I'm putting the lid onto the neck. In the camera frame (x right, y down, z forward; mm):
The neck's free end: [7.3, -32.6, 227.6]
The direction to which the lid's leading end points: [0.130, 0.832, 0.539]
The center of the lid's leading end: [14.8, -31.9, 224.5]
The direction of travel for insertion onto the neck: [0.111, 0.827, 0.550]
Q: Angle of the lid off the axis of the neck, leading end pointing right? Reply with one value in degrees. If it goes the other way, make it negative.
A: 1.1
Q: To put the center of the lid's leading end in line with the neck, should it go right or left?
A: left
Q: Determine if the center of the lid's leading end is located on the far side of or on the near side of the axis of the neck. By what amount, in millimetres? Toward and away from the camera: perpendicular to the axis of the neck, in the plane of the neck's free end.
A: 3.0 mm to the near side
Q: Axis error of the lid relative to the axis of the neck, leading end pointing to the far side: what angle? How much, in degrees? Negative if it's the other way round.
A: -0.7
